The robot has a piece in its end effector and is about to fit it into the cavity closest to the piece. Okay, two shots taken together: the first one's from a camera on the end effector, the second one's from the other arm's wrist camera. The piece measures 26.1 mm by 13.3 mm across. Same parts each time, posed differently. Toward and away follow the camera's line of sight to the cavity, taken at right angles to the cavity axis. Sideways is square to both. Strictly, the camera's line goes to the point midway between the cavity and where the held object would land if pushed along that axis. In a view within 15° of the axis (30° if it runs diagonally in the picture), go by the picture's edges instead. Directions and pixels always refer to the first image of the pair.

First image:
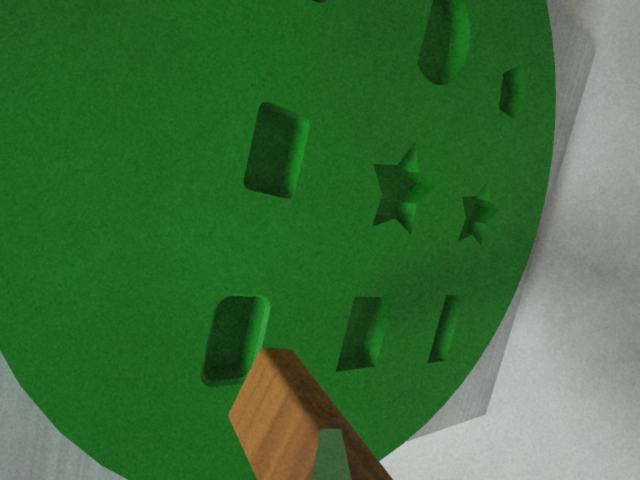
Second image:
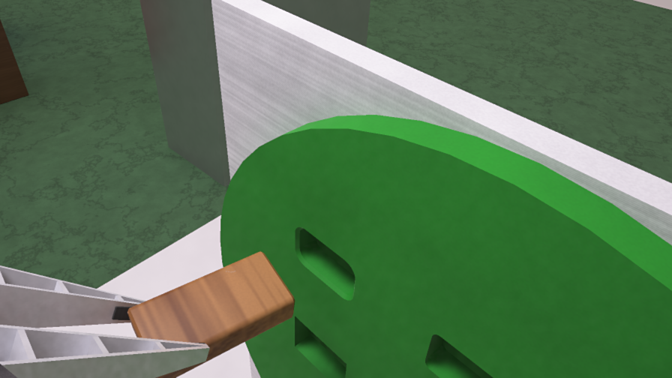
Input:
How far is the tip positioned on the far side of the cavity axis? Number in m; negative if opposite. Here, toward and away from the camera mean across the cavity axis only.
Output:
0.004
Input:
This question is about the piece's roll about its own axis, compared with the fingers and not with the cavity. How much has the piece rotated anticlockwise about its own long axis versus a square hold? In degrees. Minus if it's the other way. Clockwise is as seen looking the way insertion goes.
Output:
-28
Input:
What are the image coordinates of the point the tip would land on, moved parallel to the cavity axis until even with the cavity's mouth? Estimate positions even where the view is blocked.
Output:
(235, 353)
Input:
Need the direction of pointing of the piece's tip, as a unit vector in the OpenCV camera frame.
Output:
[-0.53, -0.39, 0.75]

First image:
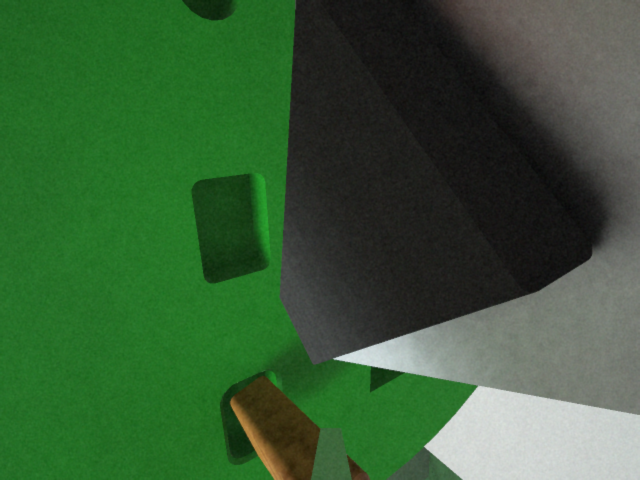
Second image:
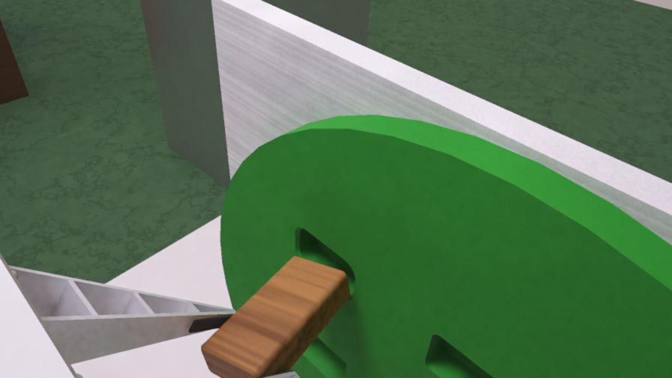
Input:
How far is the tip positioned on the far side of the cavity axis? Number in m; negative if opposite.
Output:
-0.003
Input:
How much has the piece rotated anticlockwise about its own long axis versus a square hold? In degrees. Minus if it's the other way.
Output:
15
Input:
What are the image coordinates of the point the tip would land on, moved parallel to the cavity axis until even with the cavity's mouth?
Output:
(256, 408)
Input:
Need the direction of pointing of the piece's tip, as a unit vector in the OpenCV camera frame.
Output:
[-0.53, -0.08, 0.84]

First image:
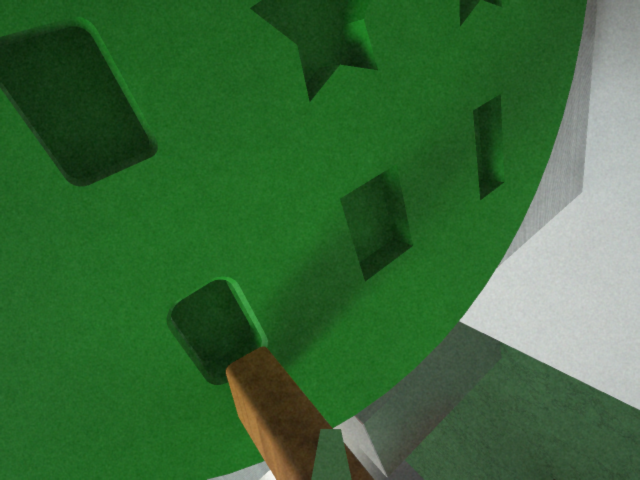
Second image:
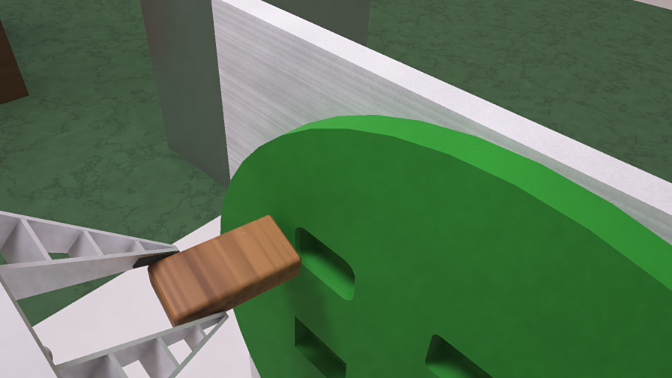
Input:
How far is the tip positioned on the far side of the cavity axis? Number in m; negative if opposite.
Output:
0.018
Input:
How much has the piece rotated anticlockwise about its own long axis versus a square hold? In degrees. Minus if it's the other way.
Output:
9
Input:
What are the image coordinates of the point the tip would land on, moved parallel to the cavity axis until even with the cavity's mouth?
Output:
(245, 372)
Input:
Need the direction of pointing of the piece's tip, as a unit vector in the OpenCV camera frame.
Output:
[-0.60, -0.40, 0.69]
